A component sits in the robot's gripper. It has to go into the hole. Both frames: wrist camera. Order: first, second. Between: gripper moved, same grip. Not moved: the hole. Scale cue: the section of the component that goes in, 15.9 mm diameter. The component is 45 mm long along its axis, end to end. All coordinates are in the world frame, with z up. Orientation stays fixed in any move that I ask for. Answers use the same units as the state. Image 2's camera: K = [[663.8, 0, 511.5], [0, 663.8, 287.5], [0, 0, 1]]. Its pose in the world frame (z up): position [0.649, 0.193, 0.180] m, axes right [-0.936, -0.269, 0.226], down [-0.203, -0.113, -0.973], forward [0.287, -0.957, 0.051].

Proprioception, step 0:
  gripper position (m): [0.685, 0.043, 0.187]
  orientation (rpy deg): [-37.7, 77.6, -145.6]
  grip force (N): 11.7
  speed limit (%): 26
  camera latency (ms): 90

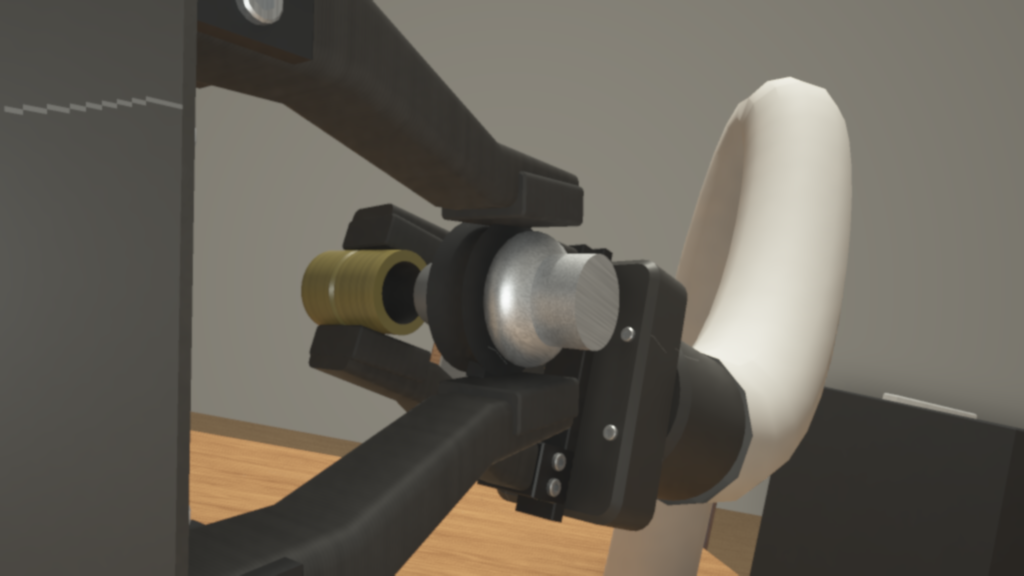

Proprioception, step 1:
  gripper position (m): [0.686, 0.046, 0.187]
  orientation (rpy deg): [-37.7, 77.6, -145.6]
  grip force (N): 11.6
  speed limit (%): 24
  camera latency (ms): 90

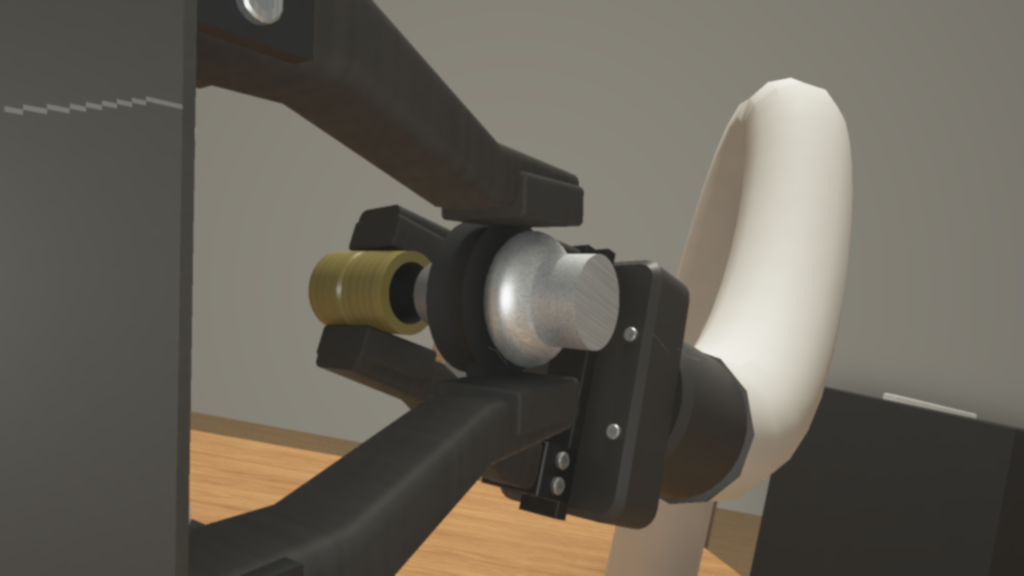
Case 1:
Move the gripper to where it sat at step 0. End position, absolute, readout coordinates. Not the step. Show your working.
Now at [0.686, 0.046, 0.187]
Move by [-0.001, -0.003, 0.000]
x: 0.686 - 0.001 = 0.685
y: 0.046 - 0.003 = 0.043
z: 0.187 + 0.000 = 0.187
=> [0.685, 0.043, 0.187]
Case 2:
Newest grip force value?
11.6 N
